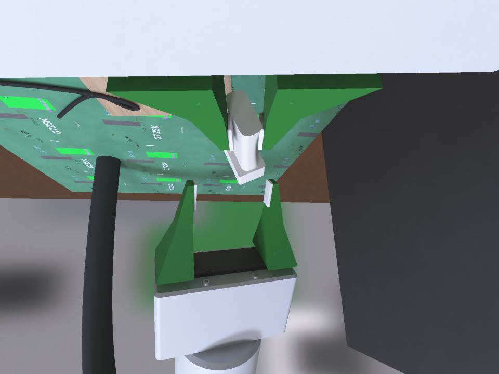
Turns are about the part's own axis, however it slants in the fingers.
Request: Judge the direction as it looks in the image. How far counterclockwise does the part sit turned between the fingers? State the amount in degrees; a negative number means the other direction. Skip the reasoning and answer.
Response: 23
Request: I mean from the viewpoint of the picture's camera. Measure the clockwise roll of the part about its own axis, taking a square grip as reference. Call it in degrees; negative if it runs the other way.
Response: -23
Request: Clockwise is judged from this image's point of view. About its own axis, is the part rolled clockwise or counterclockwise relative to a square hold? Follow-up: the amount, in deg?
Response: counterclockwise, 23°
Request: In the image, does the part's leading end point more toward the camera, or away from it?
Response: away
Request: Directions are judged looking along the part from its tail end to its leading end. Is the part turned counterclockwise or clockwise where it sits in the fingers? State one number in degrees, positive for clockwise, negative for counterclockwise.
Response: -23
